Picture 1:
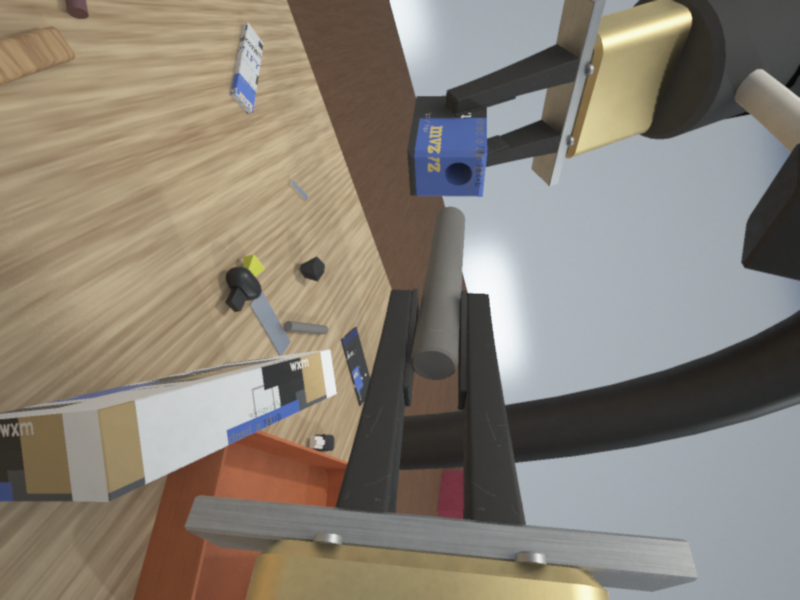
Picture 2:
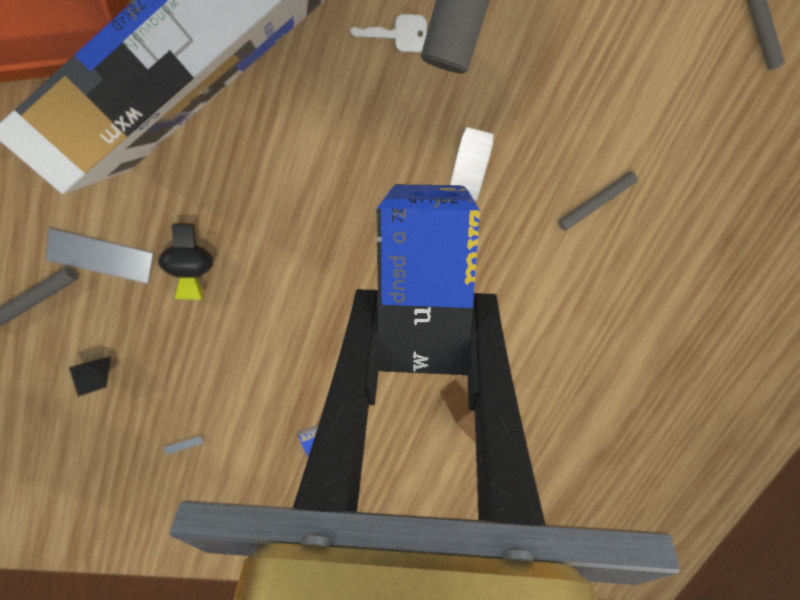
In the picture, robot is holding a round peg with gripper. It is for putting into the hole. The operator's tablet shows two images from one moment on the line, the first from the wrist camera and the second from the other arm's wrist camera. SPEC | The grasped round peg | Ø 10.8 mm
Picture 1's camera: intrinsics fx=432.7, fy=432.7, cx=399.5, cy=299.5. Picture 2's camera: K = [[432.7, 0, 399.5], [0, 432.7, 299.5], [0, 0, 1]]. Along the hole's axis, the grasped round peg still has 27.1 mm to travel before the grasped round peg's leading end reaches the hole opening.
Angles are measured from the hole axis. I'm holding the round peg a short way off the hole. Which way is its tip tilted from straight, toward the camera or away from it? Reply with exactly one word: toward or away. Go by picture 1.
away
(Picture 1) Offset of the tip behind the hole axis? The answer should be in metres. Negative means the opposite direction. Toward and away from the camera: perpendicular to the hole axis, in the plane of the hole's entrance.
-0.001
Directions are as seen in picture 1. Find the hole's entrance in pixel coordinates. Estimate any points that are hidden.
(458, 174)
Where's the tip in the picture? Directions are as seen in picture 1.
(450, 219)
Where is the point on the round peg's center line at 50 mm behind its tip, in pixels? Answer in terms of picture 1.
(440, 303)
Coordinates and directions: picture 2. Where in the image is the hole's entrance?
(435, 194)
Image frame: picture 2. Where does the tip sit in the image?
(443, 66)
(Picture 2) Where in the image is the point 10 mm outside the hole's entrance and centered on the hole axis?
(437, 149)
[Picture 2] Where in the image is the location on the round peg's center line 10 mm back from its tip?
(458, 14)
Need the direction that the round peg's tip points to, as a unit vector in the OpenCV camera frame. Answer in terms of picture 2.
[-0.28, 0.89, 0.36]
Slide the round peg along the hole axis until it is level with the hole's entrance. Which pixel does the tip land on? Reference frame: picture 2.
(438, 193)
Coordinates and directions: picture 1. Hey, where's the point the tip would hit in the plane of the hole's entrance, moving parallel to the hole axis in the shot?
(453, 172)
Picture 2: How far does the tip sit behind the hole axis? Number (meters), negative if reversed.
0.002
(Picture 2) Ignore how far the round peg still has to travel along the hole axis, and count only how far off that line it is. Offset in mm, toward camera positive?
-2 mm
